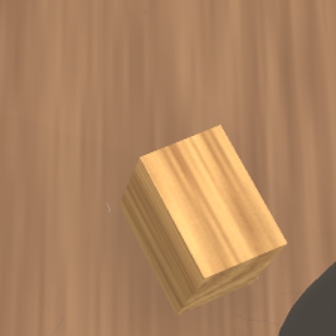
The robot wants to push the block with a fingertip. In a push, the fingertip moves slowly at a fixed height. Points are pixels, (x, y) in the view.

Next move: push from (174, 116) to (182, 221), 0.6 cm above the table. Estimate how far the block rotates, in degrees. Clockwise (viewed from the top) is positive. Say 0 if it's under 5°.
0
